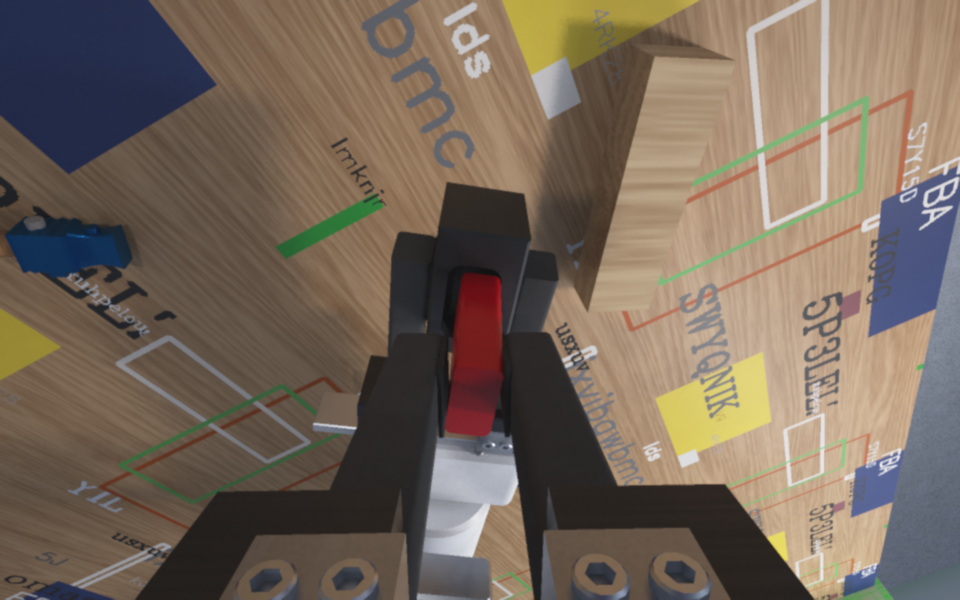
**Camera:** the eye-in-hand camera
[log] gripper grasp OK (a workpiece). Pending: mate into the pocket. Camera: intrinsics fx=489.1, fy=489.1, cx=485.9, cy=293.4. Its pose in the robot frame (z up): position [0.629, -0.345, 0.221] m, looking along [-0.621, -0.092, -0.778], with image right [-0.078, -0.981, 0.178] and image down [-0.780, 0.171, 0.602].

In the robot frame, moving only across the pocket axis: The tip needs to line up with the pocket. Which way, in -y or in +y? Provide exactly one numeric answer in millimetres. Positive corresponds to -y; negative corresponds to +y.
-2.0
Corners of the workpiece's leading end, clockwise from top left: (462, 271), (501, 277), (488, 336), (453, 332)
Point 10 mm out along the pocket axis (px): (469, 323)
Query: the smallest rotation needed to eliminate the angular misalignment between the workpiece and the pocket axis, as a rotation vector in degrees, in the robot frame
[0, 0, 0]
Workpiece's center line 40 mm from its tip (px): (473, 393)
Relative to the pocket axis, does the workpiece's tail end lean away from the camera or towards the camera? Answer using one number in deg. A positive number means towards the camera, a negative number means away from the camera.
0
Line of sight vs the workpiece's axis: 35 degrees
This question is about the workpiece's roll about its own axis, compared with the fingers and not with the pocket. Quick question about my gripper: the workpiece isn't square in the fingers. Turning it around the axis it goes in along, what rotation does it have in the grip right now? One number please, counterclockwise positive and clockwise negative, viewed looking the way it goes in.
-8°
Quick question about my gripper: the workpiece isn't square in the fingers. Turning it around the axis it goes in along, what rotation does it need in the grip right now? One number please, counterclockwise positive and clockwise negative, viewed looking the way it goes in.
8°
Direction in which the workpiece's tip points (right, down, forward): [0.00, -0.56, 0.83]
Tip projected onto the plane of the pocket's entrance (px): (476, 305)
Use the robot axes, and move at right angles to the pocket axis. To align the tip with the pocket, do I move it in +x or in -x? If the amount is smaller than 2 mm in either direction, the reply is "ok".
ok
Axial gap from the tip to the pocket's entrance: 0.2 mm
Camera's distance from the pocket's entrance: 16.3 cm
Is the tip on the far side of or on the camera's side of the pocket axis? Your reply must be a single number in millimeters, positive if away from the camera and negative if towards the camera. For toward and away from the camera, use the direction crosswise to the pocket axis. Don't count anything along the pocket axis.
0.1
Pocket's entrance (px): (470, 305)
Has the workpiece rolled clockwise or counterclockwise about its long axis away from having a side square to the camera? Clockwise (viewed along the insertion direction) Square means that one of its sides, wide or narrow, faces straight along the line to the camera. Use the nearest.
Clockwise
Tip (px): (476, 305)
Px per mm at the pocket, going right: 3.0
